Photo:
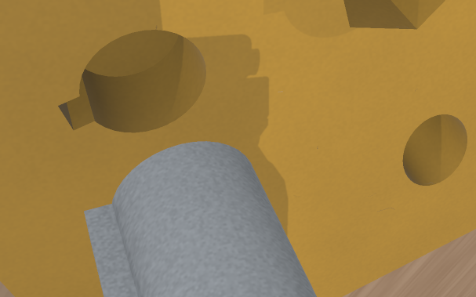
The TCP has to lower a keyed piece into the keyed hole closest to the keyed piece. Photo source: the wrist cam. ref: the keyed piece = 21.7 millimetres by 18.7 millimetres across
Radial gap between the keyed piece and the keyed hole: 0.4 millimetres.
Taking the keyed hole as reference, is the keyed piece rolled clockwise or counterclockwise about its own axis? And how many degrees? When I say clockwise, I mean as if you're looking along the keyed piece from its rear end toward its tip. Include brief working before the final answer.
Across its tip, its midline runs from (99, 221) to (265, 176)
Matched to the keyed hole, that would run from (105, 235) to (262, 161)
So it's rolled about 15° clockwise
=> Clockwise, 15 degrees
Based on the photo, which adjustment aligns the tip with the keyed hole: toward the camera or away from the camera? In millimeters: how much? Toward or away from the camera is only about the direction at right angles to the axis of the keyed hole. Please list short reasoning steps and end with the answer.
Tip at (185, 197), keyed hole at (144, 83)
Gap along the axis ≈ 25.5 mm
Pushed straight in, it lands at (140, 79)
Its miss has a component of 4.8 px toward the camera
Scale that way ≈ 5.12 px/mm
Offset = 4.8 / 5.12 = 0.9 mm
=> Away, 0.9 mm
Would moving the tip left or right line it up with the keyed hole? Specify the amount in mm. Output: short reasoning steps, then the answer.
Tip at (185, 197), keyed hole at (144, 83)
Gap along the axis ≈ 25.5 mm
Pushed straight in, it lands at (140, 79)
Its miss has a component of 2.8 px left
Scale that way ≈ 6.73 px/mm
Offset = 2.8 / 6.73 = 0.4 mm
=> Right, 0.4 mm
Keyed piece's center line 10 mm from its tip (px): (208, 257)
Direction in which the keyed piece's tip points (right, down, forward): [-0.38, -0.58, 0.72]
